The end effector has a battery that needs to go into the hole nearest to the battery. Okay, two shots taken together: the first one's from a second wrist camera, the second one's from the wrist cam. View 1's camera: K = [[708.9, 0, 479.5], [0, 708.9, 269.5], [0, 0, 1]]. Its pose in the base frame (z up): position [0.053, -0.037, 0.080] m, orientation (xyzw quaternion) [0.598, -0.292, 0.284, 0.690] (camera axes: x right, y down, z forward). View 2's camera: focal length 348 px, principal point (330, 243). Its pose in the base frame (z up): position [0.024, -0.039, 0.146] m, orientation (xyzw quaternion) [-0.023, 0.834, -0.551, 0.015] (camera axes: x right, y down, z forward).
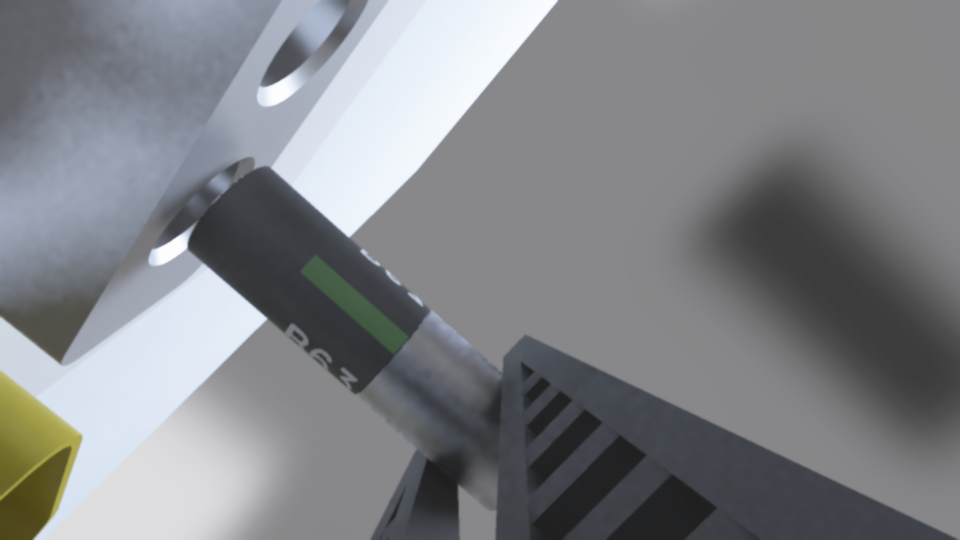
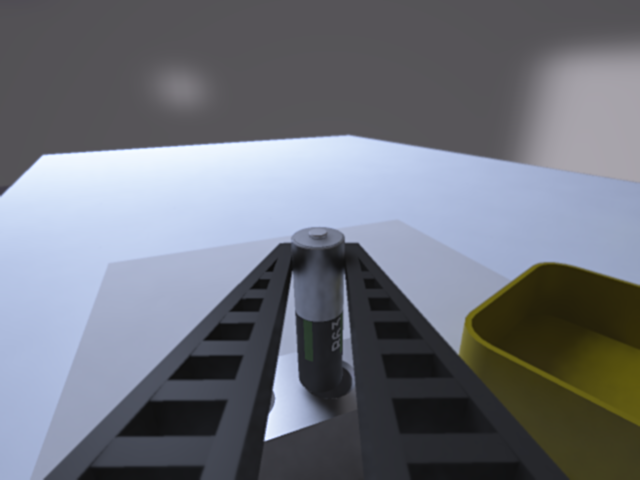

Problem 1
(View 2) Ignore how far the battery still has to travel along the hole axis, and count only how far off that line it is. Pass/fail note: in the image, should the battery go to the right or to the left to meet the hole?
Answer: To the right
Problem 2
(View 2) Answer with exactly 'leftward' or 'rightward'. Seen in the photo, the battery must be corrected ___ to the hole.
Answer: rightward
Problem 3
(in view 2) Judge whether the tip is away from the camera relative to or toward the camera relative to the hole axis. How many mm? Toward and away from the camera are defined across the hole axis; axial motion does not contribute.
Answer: 1.6 mm toward
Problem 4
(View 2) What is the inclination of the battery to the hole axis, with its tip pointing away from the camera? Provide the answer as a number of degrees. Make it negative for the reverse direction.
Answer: 3
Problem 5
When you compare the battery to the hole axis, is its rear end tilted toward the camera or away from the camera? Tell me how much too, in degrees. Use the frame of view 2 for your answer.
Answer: 3° toward
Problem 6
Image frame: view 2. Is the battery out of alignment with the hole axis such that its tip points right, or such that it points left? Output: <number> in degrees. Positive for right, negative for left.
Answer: 0
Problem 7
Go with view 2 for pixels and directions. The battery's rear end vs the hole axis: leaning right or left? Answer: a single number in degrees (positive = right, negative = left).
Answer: 0
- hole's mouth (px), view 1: (204, 211)
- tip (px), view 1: (228, 206)
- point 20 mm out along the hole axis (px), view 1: (325, 314)
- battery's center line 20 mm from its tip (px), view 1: (349, 313)
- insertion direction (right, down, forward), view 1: [-0.74, -0.66, -0.11]
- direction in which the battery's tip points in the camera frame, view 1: [-0.74, -0.67, -0.07]
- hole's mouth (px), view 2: (329, 376)
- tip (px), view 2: (320, 375)
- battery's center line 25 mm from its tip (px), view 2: (319, 313)
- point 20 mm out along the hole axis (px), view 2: (329, 327)
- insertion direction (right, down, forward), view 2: [0.00, 0.92, 0.39]
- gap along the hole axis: 2.2 mm
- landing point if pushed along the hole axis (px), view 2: (320, 380)
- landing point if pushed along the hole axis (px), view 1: (214, 194)
